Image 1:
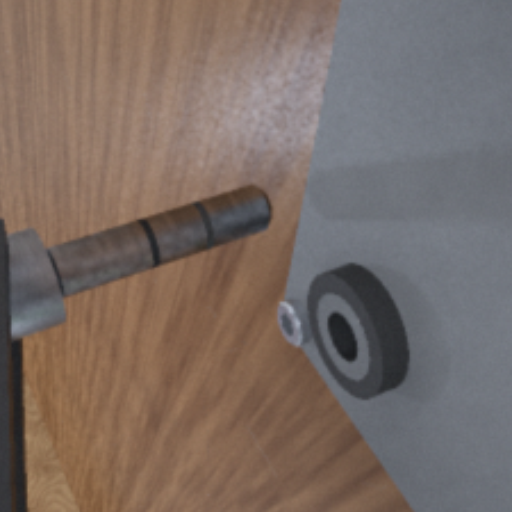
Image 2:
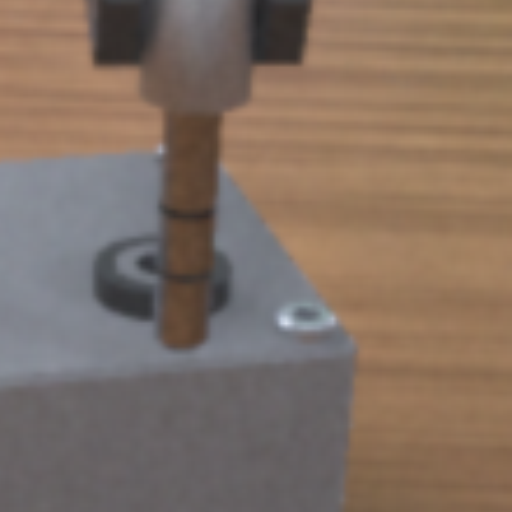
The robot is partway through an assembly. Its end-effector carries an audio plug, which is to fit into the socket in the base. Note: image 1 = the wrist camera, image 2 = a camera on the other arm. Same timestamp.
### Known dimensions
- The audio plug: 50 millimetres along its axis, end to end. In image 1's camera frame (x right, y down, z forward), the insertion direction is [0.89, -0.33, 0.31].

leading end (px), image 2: [180, 342]
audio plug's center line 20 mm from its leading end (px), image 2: [189, 179]
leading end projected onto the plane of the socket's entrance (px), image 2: [180, 344]
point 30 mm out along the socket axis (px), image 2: [175, 25]
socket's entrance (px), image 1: [342, 336]
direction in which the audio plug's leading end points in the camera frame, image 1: [0.89, -0.33, 0.31]
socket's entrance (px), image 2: [162, 264]
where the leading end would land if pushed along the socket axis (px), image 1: [265, 205]
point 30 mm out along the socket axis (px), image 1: [116, 426]
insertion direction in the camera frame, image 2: [-0.02, 0.87, 0.49]
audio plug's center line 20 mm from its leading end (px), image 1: [124, 251]
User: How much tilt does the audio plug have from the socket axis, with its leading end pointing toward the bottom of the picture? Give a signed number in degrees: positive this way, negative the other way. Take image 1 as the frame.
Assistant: 0
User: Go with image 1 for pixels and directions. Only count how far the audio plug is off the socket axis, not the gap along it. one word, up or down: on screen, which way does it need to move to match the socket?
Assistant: down
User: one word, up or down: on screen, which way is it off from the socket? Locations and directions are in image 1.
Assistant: up
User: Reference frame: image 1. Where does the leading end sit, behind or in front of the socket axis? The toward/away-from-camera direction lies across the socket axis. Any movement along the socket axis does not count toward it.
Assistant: behind
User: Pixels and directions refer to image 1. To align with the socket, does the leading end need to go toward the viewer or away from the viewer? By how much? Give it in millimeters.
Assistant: 8.8 mm toward
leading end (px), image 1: [264, 205]
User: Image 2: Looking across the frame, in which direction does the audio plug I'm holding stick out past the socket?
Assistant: To the right.
